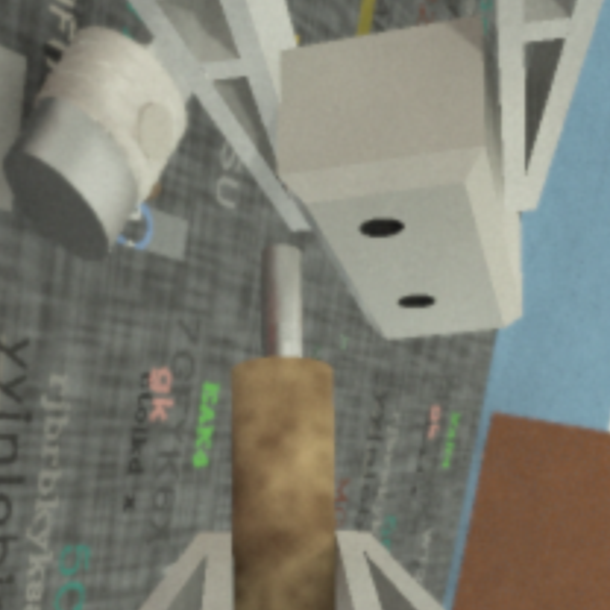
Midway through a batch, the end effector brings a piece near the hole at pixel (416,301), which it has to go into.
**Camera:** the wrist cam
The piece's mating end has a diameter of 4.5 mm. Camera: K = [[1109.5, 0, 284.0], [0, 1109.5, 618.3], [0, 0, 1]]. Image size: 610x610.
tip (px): x=280, y=251
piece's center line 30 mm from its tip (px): x=283, y=515
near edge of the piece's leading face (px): x=279, y=243
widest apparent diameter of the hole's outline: 36 px
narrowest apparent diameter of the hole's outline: 13 px
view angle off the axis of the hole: 70 degrees
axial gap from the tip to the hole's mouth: 2.1 mm
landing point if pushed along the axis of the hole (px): x=280, y=233
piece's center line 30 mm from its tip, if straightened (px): x=282, y=515
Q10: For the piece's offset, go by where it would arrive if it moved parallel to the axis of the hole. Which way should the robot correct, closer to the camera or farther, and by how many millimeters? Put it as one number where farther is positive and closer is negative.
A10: +22.8 mm
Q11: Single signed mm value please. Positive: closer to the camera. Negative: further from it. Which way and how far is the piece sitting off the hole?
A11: 22.8
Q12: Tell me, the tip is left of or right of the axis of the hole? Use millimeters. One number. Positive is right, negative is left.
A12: -16.4
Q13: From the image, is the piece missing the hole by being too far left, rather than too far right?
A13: Yes
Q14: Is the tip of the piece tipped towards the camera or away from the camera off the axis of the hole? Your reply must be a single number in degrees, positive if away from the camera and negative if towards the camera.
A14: 0
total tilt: 0 degrees
